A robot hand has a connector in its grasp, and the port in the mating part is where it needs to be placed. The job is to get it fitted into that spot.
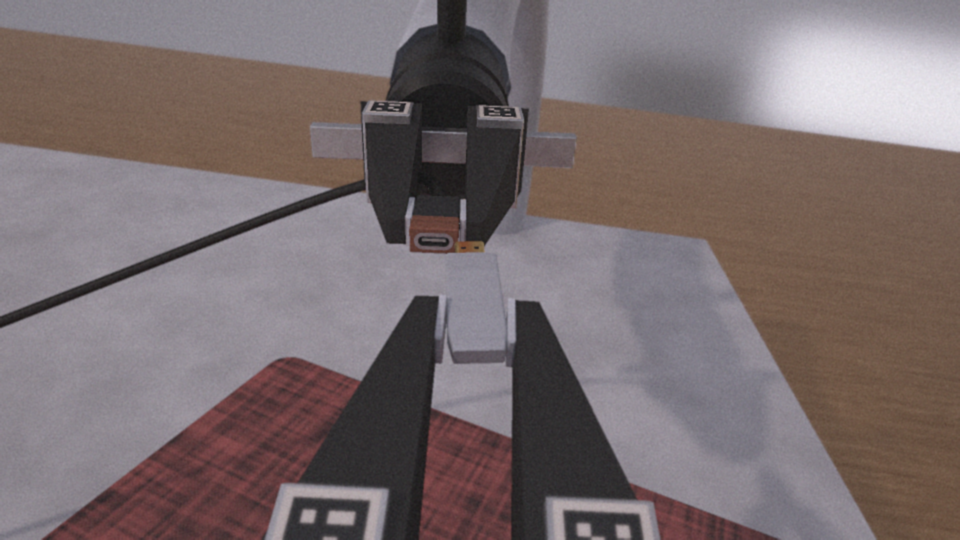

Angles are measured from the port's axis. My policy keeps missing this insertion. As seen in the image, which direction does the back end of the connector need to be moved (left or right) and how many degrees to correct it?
Left, 5 degrees
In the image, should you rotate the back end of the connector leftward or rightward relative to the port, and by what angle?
Leftward, 5°
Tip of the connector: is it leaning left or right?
Left.
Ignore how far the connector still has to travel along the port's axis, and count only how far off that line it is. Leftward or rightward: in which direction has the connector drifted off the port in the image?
Rightward
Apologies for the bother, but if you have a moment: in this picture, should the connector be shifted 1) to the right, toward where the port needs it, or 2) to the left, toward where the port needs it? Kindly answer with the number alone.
2
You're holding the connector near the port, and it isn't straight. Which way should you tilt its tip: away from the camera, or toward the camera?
away
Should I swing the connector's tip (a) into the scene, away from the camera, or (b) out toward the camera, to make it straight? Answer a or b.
a
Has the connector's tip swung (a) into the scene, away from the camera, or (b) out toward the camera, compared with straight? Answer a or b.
b
